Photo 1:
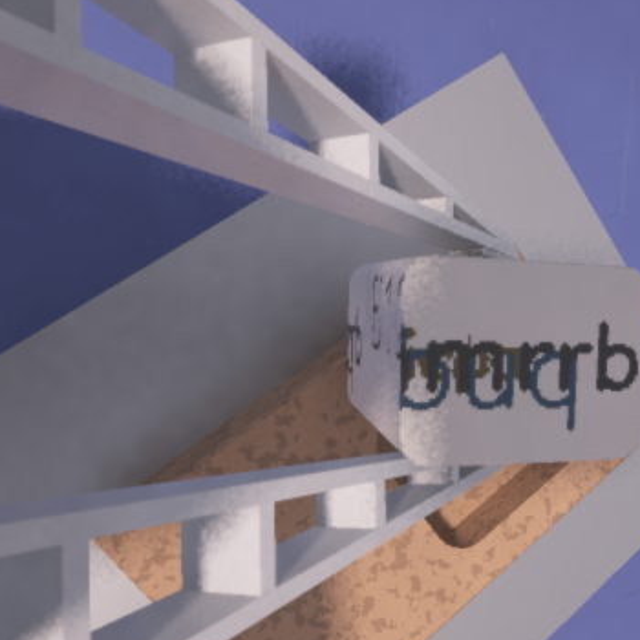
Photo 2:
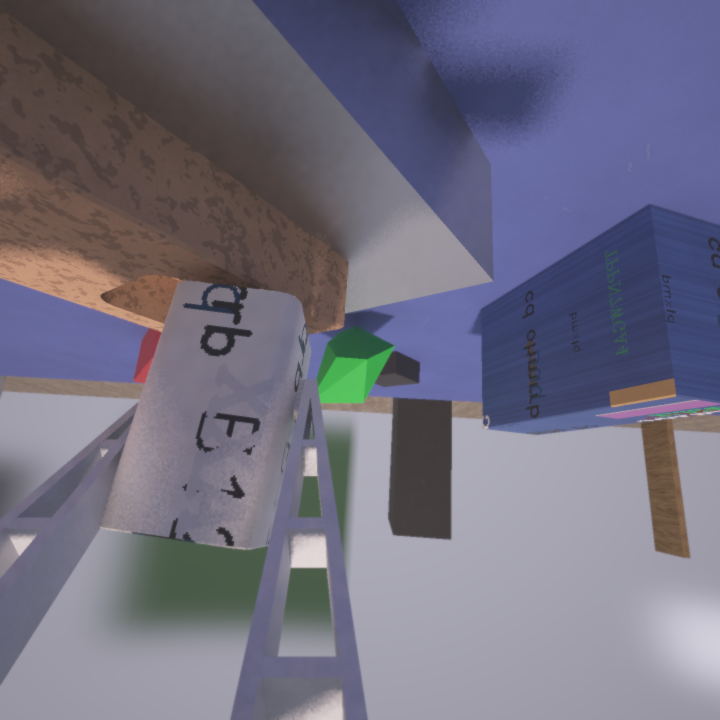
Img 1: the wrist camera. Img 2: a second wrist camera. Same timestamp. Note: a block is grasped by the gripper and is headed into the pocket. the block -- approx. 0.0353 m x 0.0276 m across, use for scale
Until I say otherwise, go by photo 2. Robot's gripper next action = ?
Swing the block's tail end 6° to the right and 4° further from the camera, pivoting on its leading end. Roll it 36° anticlockwise, as seen from its tail end. Shift the block 15 mm to the left and 18 mm further from the camera. Then push it straight in.

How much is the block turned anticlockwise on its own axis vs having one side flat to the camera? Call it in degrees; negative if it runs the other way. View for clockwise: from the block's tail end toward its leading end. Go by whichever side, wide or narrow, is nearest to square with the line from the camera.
17
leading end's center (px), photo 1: (442, 340)
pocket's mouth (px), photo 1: (488, 437)
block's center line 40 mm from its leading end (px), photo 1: (509, 357)
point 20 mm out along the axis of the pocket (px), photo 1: (530, 448)
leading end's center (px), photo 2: (252, 322)
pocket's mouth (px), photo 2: (193, 313)
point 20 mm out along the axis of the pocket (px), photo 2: (181, 383)
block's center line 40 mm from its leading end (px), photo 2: (211, 488)
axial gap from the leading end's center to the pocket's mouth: 6 mm
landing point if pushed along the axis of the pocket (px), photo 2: (255, 300)
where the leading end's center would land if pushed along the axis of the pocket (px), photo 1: (432, 340)

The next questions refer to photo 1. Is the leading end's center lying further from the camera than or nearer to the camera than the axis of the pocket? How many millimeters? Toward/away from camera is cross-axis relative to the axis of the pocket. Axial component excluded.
nearer, 15 mm

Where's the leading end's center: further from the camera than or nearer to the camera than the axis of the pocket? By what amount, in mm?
nearer, 15 mm

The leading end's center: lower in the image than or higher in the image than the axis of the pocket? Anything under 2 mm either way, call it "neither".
higher
